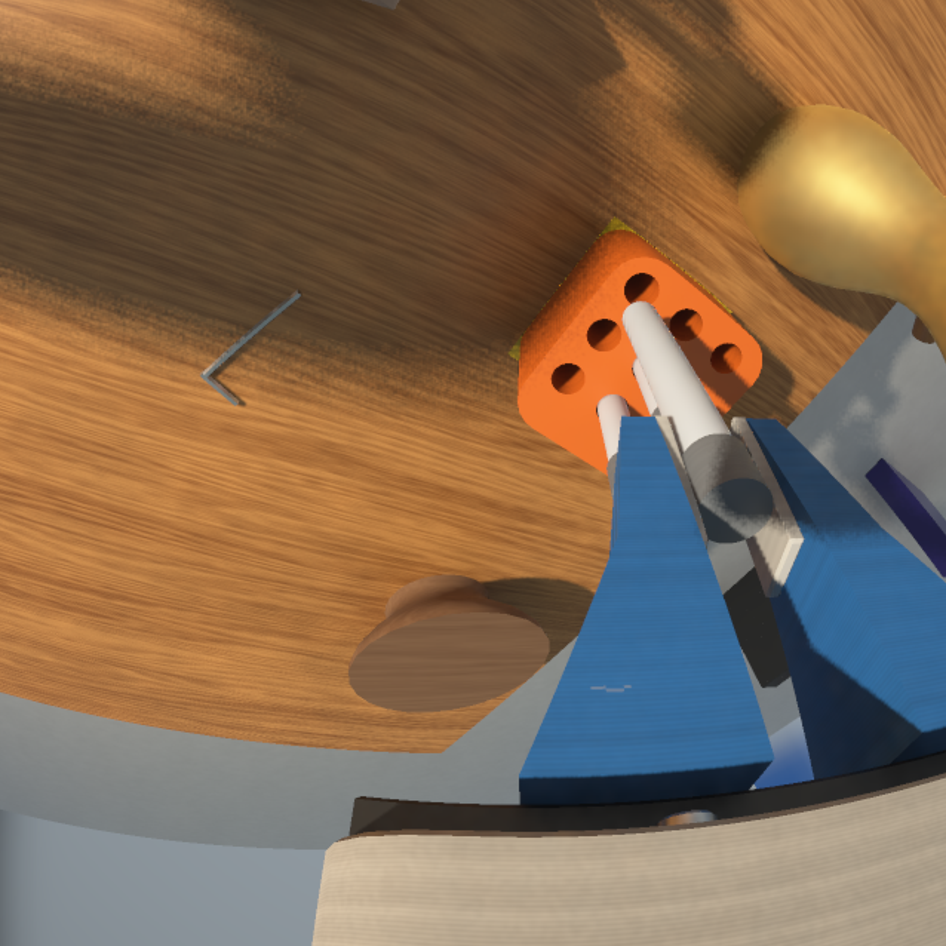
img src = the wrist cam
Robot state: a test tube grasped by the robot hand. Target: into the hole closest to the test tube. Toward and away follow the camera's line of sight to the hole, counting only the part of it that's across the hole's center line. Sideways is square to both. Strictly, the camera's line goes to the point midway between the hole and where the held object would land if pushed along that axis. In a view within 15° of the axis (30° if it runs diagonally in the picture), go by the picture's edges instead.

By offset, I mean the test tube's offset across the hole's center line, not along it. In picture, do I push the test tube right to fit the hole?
Yes
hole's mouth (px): (641, 290)
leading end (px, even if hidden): (639, 317)
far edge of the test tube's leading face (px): (647, 330)
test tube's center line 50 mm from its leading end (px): (683, 401)
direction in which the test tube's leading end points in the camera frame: [0.00, -0.55, 0.83]
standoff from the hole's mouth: 20.2 mm
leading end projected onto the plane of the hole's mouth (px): (628, 296)
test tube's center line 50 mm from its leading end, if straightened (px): (683, 400)
